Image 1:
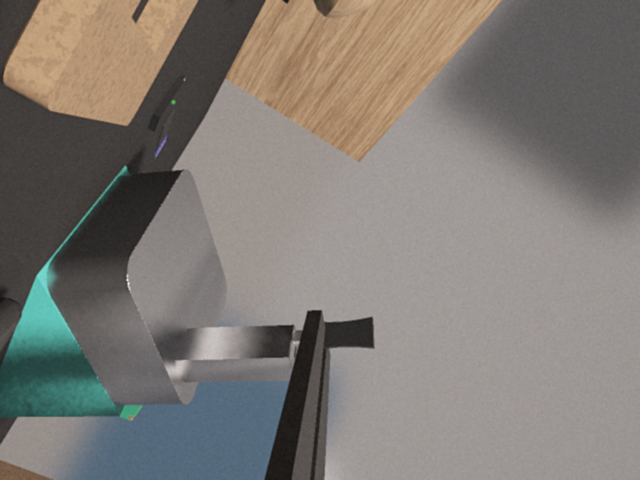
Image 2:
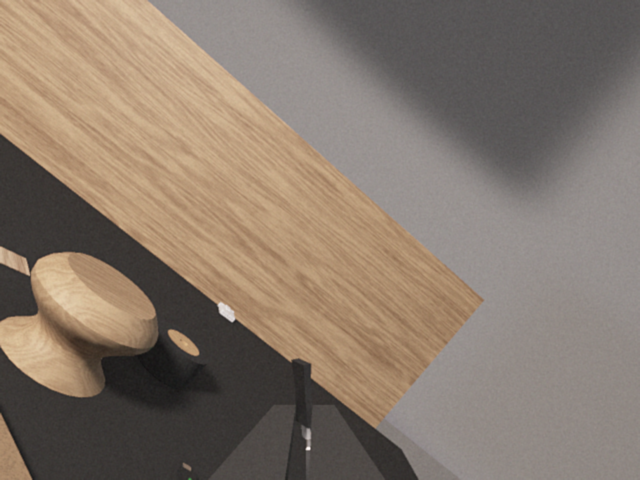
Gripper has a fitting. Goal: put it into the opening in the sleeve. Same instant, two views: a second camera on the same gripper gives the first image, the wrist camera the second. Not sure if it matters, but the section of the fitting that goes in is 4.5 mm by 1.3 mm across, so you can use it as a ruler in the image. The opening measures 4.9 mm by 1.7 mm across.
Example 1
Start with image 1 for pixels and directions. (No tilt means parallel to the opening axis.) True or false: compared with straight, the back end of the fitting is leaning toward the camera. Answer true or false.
true
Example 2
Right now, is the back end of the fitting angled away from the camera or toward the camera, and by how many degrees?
Toward the camera, 4 degrees
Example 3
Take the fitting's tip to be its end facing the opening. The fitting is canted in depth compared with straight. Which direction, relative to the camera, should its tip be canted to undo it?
Toward the camera
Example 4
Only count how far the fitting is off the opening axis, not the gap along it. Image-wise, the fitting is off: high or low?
High
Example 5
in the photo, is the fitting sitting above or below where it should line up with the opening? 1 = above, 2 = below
1
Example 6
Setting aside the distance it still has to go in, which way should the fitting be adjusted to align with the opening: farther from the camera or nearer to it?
Farther
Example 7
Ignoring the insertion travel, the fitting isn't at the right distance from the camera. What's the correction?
Move it farther from the camera.
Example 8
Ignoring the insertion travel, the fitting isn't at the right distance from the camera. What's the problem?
It's too close to the camera.
